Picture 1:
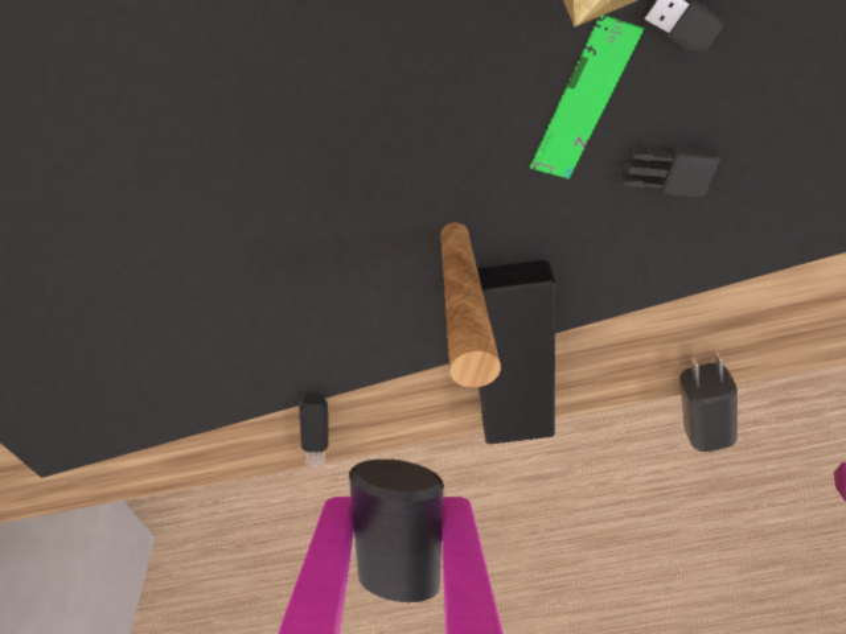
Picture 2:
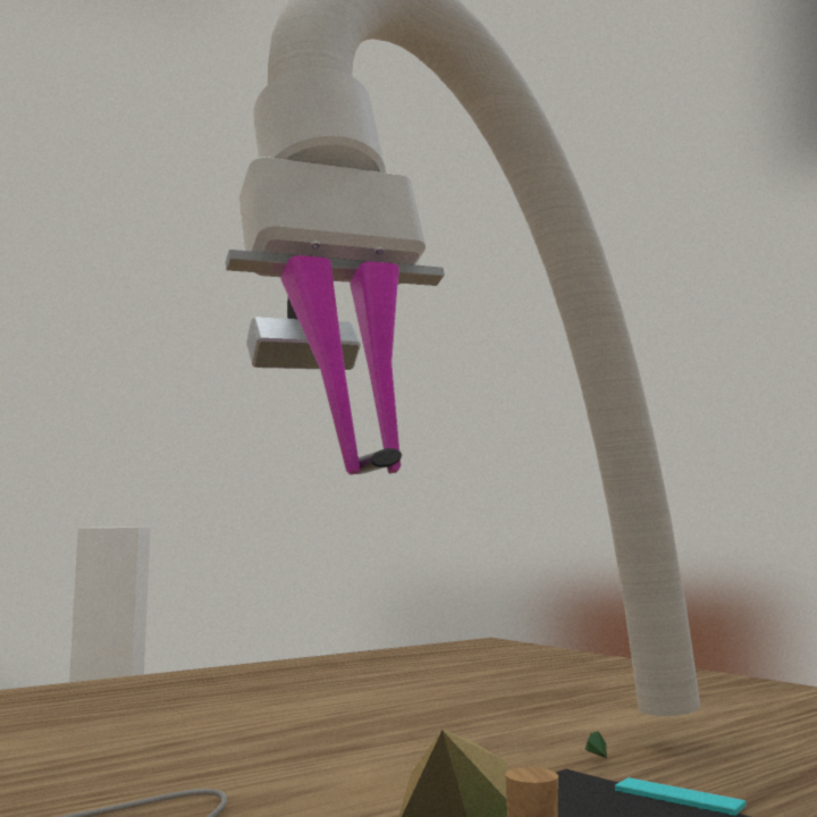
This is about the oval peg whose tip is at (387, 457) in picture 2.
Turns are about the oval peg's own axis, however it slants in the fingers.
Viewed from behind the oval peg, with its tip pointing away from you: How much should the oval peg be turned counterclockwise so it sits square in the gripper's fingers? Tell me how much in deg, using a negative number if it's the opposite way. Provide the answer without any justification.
11.6

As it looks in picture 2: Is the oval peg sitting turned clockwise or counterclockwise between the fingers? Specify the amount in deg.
counterclockwise, 11.6°

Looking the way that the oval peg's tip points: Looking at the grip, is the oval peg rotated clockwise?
yes

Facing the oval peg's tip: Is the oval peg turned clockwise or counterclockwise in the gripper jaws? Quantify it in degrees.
counterclockwise, 11.6°
